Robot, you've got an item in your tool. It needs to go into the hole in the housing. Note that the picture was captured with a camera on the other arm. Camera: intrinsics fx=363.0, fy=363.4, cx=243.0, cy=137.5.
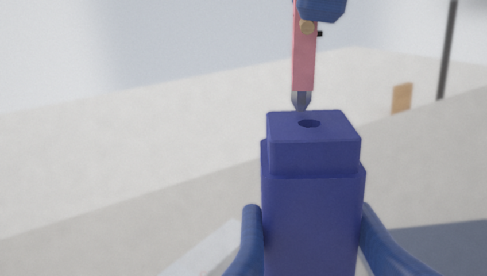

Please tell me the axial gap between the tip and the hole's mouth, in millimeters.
1

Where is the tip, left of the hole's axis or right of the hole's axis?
left

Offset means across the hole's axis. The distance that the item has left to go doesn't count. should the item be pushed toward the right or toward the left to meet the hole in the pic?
toward the right

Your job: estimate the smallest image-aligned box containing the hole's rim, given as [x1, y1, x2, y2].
[297, 119, 321, 127]

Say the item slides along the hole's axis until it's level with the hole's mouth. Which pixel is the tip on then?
x=300, y=113

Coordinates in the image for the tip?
x=300, y=110

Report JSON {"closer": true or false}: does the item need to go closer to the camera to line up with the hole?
{"closer": true}

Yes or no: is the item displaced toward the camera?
No

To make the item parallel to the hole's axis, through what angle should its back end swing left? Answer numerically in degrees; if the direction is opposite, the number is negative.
1

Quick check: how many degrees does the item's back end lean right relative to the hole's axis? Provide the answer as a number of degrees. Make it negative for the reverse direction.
1

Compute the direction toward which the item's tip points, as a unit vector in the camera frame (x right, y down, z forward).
[0.03, 0.88, 0.48]

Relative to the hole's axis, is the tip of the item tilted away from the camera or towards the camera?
away

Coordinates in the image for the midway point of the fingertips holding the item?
x=313, y=17

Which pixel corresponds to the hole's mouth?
x=309, y=123
